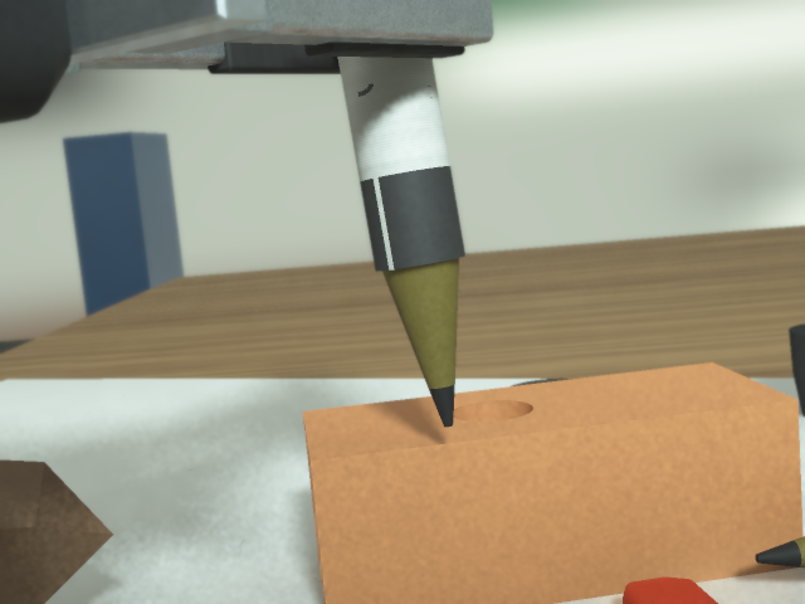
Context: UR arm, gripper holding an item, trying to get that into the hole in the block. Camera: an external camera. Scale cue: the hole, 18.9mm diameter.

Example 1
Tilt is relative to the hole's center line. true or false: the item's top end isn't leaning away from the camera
false
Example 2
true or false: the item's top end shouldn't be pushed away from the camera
true
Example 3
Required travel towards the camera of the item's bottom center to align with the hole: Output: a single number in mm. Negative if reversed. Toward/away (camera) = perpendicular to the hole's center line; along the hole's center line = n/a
-30.7
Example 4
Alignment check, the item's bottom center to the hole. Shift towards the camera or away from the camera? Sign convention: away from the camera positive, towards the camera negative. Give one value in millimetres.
30.7
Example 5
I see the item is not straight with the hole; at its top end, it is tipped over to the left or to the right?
It is tipped to the left.
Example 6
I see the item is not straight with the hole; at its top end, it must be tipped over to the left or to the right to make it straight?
It must be tipped to the right.
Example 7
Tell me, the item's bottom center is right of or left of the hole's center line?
left
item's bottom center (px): (448, 426)
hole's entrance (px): (491, 410)
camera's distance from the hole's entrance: 23.8 cm
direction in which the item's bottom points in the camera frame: [0.17, 0.98, 0.08]
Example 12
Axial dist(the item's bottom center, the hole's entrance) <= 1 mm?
no
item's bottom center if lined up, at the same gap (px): (489, 387)
